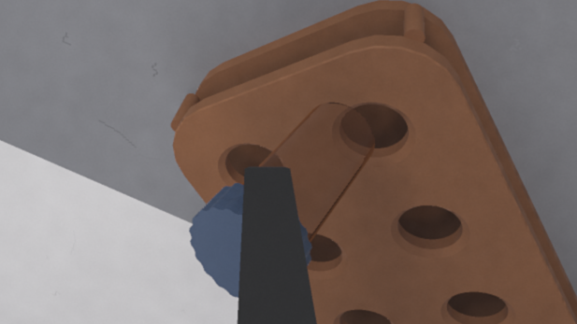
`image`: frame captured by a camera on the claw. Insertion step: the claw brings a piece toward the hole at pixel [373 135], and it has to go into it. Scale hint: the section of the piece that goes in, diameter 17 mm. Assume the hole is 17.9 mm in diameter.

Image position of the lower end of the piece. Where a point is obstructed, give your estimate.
(341, 132)

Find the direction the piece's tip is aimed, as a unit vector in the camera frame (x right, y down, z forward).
[0.53, -0.42, 0.73]

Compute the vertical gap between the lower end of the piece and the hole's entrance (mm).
16 mm

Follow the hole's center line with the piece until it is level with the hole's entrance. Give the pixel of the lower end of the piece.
(347, 94)

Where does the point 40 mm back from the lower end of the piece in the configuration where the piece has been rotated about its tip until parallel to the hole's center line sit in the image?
(319, 271)

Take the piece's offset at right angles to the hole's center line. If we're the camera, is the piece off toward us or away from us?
toward us

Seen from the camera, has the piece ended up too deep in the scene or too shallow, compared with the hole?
Too shallow

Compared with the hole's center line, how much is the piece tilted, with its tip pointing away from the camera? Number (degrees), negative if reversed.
4

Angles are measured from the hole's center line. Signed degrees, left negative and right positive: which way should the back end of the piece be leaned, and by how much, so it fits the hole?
+18°

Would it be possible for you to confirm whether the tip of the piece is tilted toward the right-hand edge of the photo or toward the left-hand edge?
It is tilted toward the right-hand edge.
